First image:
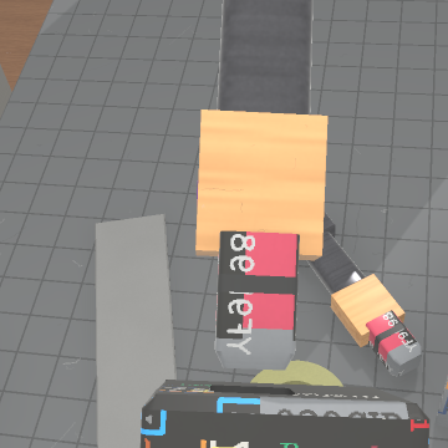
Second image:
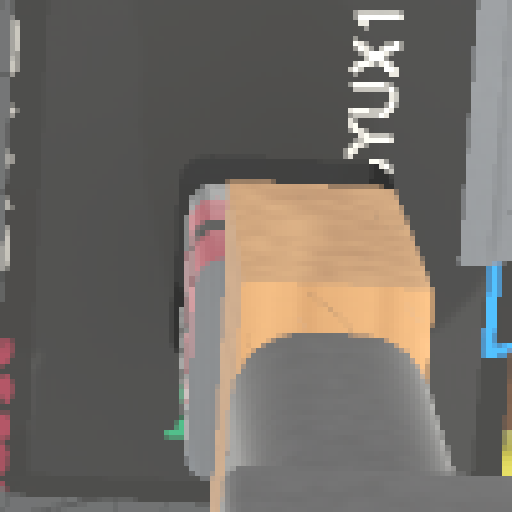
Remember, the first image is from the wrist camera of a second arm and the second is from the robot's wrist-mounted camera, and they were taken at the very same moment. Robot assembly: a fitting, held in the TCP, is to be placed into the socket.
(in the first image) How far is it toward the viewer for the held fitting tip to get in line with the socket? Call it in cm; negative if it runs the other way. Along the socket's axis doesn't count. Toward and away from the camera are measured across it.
0.00
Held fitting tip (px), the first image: [252, 367]
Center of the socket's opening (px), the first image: [251, 389]
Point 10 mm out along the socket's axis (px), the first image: [254, 327]
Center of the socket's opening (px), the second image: [282, 263]
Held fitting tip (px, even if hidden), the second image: [285, 278]
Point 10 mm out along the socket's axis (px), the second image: [290, 305]
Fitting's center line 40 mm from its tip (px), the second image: [325, 485]
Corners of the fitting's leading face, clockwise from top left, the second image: [209, 196], [370, 203], [360, 358], [201, 351]
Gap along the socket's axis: 0.36 cm
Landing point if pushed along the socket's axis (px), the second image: [282, 263]
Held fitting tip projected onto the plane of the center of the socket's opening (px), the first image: [251, 389]
